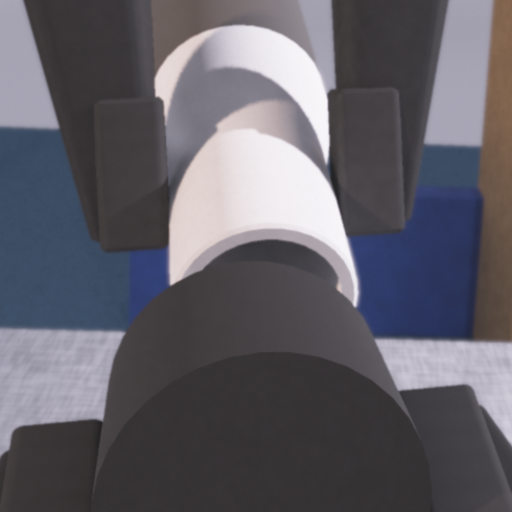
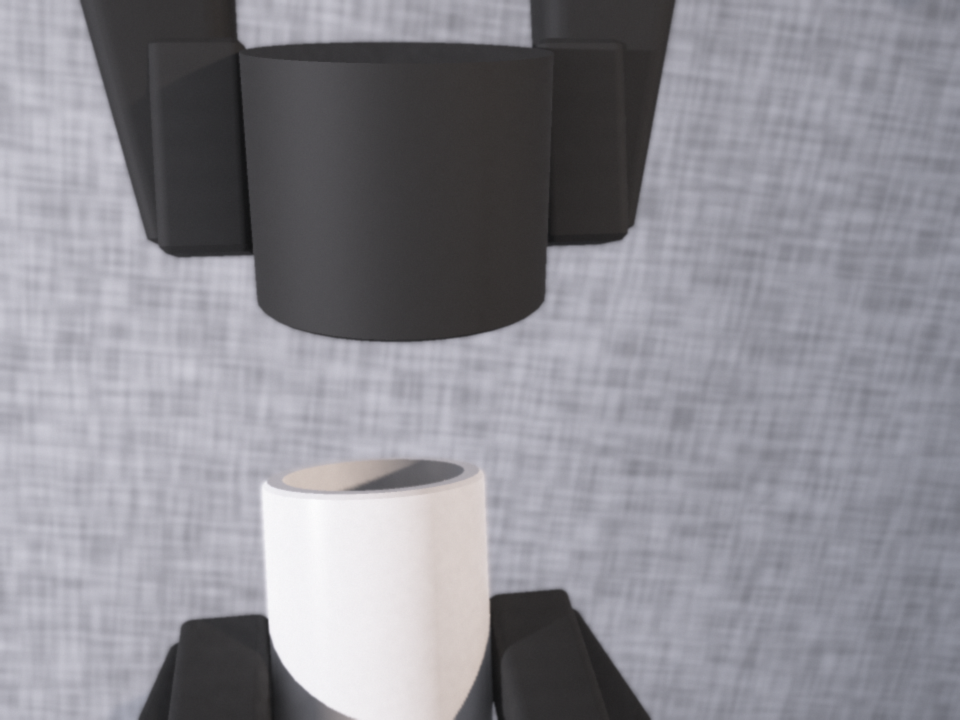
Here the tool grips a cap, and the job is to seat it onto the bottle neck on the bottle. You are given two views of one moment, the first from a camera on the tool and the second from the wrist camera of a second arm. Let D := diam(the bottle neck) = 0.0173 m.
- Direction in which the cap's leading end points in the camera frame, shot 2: [-0.01, 0.94, 0.35]
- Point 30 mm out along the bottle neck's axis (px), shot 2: [357, 86]
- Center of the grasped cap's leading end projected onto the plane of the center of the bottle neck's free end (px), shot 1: [236, 283]
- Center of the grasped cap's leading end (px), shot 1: [247, 389]
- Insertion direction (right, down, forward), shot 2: [0.04, 1.00, 0.06]
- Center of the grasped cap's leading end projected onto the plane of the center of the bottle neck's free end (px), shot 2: [410, 476]
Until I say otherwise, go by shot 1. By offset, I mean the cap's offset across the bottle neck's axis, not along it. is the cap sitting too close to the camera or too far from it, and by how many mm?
too close to the camera, 2.6 mm
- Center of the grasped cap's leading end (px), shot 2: [402, 295]
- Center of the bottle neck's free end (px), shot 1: [265, 302]
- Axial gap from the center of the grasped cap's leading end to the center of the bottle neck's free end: 13.8 mm
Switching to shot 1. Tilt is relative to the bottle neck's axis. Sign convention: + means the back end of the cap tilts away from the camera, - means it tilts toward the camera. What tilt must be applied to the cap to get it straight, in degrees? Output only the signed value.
+17
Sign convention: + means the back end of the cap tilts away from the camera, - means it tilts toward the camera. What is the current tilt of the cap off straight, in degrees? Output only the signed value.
-17
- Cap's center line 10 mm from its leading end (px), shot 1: [256, 451]
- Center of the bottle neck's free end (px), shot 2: [374, 473]
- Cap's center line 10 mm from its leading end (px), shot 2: [400, 163]
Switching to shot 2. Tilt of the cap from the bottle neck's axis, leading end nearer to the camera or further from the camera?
Further
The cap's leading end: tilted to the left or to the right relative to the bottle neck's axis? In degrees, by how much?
1° left
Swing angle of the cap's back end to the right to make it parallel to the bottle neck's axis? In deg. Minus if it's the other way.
-1
